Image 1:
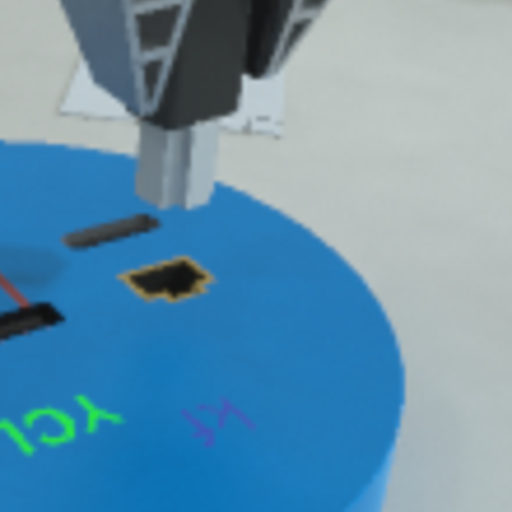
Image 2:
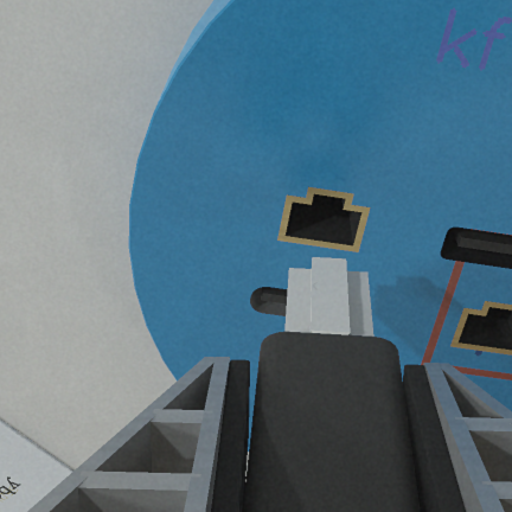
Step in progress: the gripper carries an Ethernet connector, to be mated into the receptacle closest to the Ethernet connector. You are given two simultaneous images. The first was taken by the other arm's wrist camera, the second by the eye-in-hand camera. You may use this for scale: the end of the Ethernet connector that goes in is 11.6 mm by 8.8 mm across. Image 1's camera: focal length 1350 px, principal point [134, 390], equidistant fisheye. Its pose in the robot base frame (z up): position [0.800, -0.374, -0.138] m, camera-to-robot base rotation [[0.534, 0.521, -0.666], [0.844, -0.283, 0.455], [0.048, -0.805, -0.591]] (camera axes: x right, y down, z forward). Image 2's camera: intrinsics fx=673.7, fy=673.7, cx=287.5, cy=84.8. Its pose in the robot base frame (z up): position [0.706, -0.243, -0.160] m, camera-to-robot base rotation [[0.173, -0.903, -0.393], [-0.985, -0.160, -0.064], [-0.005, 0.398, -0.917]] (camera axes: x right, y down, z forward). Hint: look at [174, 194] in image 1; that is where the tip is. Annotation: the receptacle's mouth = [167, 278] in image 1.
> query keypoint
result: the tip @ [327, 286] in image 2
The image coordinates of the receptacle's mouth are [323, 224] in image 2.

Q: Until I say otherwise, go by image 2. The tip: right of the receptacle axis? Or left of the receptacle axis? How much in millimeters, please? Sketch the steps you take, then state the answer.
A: Tip at [327, 286], receptacle at [323, 224]
Gap along the axis ≈ 16.1 mm
Pushed straight in, it lands at [322, 223]
Its miss has a component of 0.7 px left
Scale that way ≈ 5.82 px/mm
Offset = 0.7 / 5.82 = 0.1 mm
Answer: left, 0.1 mm
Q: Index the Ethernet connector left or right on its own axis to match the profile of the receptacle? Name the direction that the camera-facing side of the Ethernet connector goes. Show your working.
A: Across its tip, its midline runs from [288, 284] to [365, 288]
Matched to the receptacle, that would run from [289, 280] to [365, 293]
So it's rolled about 8° left
Answer: right
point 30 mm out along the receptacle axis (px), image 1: [178, 117]
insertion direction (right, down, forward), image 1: [-0.05, 0.81, 0.59]
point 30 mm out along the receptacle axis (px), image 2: [333, 358]
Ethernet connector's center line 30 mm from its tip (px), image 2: [329, 473]
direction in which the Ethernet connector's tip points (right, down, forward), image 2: [0.05, -0.41, 0.91]
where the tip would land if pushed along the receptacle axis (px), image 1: [168, 278]
